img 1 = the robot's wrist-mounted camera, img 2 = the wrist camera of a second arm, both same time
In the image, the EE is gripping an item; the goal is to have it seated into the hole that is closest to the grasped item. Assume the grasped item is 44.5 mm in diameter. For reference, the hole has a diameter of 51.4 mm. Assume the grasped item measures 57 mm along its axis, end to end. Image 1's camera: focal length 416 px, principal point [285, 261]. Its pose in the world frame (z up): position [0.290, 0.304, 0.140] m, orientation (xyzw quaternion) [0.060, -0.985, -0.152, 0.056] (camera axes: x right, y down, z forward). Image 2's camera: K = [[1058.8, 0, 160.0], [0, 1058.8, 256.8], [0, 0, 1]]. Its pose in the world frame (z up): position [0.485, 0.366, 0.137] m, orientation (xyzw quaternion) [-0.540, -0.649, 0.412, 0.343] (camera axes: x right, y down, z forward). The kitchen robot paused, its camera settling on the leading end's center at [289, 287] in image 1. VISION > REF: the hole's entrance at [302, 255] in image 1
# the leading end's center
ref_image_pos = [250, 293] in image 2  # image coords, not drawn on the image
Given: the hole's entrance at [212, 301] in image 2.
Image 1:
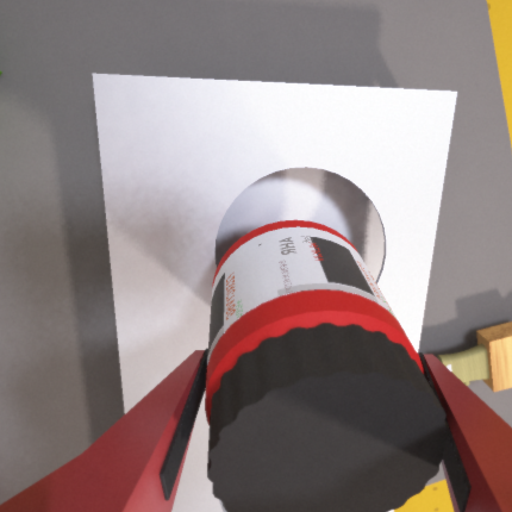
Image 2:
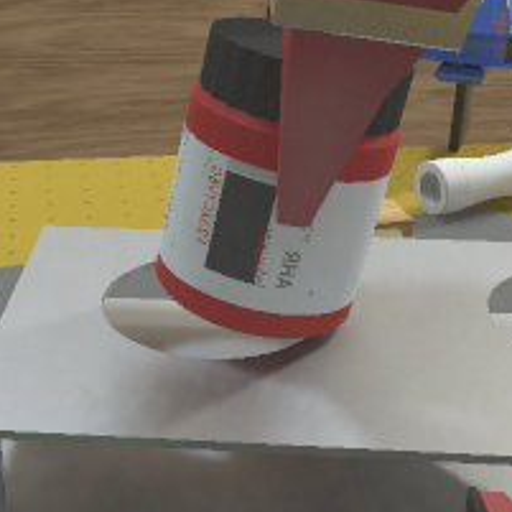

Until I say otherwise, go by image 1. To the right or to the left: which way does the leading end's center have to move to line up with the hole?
right
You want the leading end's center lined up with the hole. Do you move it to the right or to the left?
right
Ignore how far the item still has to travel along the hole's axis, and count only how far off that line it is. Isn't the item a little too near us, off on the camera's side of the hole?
No
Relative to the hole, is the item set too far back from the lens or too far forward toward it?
Too far back from the lens, 6.7 mm.
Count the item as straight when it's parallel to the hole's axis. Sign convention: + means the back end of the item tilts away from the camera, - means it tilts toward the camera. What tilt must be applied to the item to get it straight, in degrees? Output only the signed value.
-11
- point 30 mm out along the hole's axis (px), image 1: [318, 293]
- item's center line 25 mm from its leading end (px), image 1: [302, 342]
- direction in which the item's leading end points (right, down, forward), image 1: [-0.12, -0.48, 0.87]
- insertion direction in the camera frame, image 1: [-0.09, -0.31, 0.95]
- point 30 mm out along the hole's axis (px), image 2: [215, 180]
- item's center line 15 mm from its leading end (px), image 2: [265, 233]
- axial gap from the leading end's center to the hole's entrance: 4.5 mm
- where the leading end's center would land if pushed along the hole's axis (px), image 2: [249, 311]
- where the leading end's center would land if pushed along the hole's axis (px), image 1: [288, 282]
